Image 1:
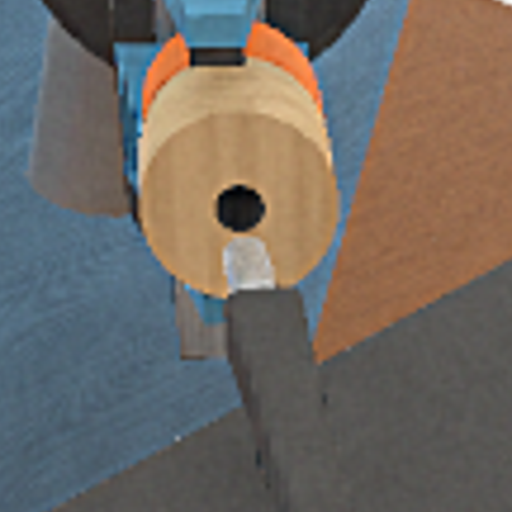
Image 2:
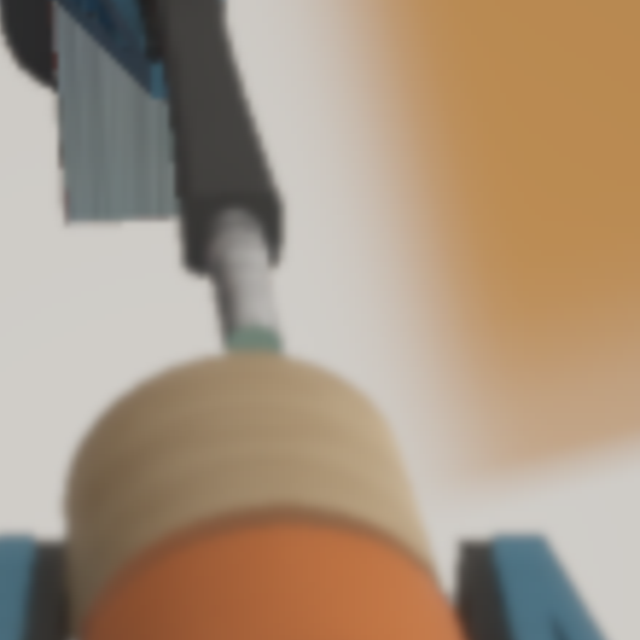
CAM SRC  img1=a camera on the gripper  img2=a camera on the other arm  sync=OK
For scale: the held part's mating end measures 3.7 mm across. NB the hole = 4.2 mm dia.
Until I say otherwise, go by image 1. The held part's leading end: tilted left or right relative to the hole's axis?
Left
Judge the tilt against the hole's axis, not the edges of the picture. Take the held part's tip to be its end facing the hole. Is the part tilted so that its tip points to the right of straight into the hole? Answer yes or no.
no
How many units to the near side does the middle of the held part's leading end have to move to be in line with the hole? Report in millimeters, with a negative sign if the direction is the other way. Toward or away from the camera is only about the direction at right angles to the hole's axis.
-3
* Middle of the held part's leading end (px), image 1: (244, 255)
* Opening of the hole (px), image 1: (239, 209)
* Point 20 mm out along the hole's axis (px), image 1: (249, 320)
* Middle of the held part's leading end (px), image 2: (254, 348)
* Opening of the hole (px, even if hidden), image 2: (234, 499)
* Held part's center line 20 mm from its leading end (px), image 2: (217, 162)
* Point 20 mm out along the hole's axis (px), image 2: (196, 302)
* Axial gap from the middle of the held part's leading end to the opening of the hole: 14 mm
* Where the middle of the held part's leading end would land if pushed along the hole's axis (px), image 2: (288, 496)
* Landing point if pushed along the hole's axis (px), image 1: (238, 178)
